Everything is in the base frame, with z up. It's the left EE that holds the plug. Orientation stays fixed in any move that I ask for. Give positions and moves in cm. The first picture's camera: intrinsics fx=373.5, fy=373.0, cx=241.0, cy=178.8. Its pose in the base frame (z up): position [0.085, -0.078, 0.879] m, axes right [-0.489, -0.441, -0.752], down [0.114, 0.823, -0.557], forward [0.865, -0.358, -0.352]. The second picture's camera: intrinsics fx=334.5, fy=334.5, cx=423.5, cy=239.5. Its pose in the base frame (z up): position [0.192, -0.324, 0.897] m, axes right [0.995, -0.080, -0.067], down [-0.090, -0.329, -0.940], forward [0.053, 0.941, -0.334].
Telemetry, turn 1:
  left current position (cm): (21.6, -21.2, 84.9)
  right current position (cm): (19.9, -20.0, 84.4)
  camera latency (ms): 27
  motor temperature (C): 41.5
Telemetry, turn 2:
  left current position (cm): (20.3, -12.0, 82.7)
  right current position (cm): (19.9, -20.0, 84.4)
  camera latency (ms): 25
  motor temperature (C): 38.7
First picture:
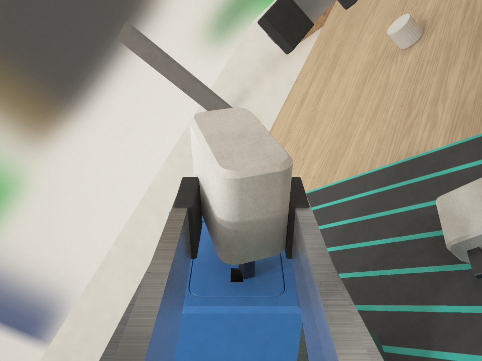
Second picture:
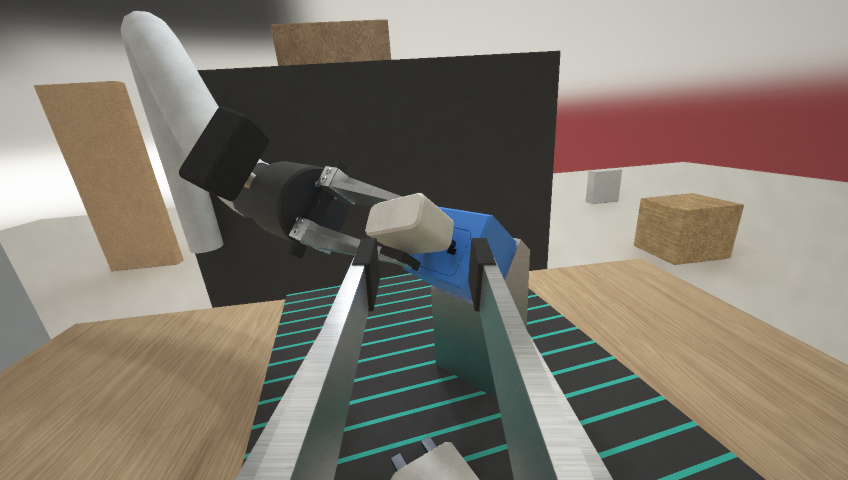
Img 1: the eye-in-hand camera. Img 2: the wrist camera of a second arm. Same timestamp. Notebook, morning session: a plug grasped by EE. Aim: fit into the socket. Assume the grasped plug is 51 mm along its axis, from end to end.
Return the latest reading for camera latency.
25 ms
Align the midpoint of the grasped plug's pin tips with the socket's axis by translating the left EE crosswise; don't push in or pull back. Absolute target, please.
(20.3, -12.0, 82.7)
